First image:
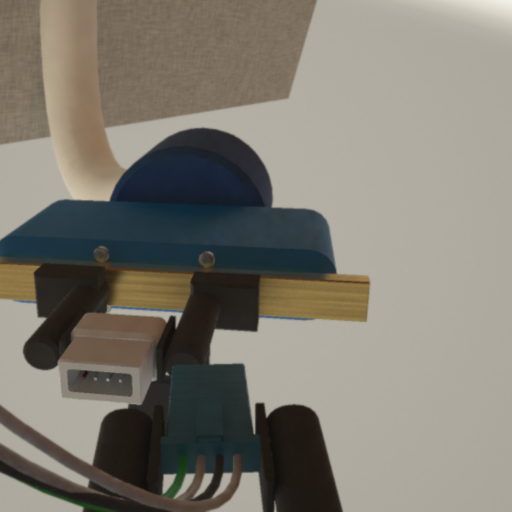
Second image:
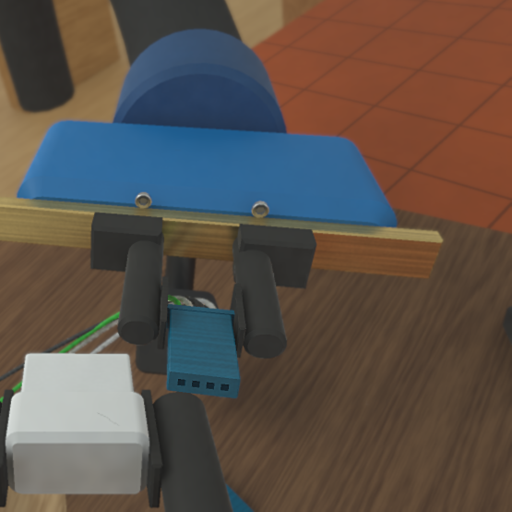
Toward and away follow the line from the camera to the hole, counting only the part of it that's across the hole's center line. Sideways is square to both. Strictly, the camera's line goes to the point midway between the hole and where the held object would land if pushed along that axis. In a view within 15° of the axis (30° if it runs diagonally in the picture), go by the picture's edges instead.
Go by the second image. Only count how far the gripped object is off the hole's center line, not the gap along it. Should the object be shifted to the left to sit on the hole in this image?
Yes
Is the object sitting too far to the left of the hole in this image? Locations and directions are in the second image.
No
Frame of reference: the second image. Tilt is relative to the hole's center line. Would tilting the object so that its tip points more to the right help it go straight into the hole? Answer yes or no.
yes
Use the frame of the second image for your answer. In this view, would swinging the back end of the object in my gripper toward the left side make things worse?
No
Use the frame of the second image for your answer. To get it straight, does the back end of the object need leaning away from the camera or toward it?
Toward the camera
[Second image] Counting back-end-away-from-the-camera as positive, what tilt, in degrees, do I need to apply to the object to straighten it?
-3 degrees
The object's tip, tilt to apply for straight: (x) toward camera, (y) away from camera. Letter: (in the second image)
y
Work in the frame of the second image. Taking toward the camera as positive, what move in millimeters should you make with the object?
13.2 mm
